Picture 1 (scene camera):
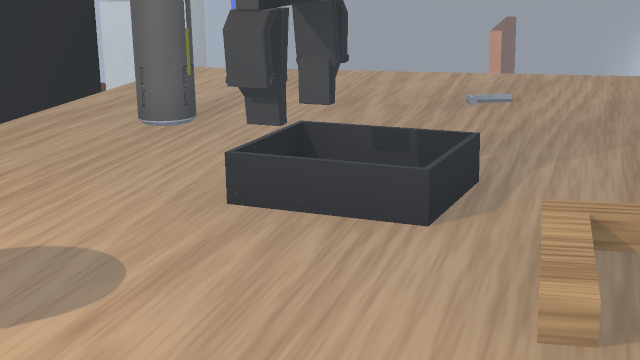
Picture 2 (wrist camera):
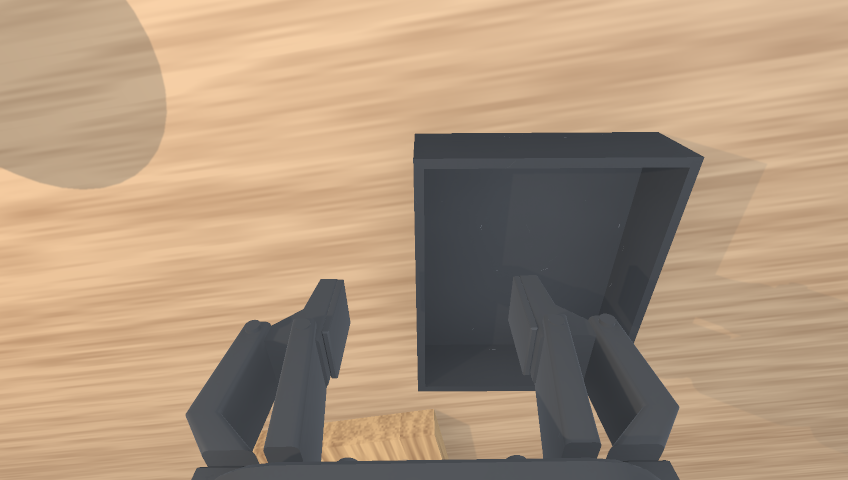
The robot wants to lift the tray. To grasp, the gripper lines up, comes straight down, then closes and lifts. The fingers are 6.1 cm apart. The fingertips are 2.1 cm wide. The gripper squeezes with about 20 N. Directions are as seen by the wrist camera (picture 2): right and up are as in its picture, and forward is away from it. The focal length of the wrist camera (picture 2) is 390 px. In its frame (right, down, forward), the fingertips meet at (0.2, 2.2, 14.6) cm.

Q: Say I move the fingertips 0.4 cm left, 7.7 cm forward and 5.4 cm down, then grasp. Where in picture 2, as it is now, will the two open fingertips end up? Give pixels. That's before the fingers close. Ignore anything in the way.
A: (367, 374) and (473, 373)

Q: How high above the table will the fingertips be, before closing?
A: 2.2 cm

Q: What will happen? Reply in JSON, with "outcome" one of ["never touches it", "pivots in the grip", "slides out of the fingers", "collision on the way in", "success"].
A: {"outcome": "collision on the way in"}
